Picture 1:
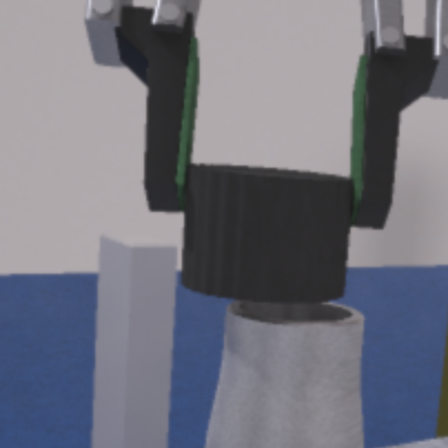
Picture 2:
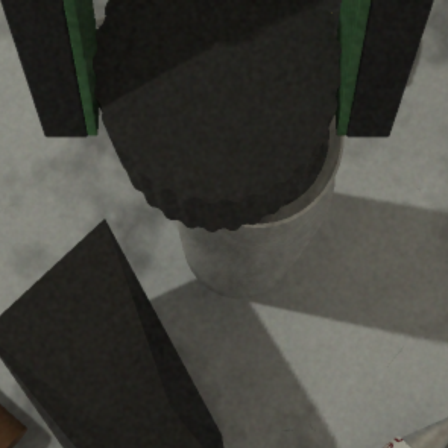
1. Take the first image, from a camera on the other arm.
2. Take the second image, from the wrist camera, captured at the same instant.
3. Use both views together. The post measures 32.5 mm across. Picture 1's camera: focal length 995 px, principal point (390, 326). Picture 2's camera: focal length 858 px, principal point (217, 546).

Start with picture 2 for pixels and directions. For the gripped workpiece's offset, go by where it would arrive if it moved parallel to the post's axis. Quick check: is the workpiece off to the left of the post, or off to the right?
It's off to the left.
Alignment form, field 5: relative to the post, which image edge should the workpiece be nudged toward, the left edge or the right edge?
Right edge
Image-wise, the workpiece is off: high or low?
High
